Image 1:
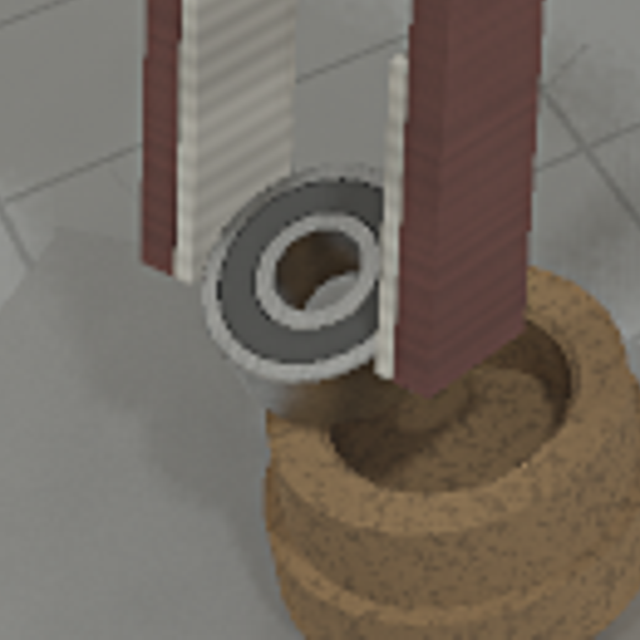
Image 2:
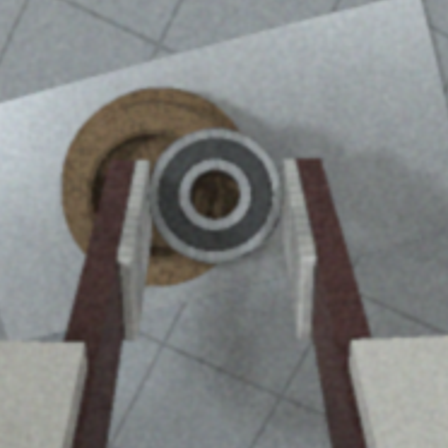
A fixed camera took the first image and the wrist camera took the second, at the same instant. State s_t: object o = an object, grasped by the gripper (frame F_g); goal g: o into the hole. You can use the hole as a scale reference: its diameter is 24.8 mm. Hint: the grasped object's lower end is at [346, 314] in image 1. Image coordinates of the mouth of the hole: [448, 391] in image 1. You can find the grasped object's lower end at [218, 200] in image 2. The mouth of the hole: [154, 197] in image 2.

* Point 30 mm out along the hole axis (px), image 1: [410, 177]
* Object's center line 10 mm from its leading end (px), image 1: [317, 269]
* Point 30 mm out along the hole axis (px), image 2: [141, 232]
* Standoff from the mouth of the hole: 5 mm
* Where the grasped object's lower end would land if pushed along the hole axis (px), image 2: [218, 195]
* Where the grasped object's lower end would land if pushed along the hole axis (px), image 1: [352, 348]
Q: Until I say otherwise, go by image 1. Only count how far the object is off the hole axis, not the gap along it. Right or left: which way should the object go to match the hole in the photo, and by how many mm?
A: Right, 9 mm
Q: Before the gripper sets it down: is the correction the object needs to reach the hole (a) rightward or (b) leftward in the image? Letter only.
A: a
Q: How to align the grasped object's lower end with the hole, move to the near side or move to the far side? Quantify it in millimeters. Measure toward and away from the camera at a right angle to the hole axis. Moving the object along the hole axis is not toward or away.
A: Near side, 9 mm
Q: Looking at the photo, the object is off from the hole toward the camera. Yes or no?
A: No
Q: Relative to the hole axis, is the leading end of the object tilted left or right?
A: Right
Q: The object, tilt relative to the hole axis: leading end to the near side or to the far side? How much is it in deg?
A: Far side, 15°
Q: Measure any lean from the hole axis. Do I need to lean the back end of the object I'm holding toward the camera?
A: No.
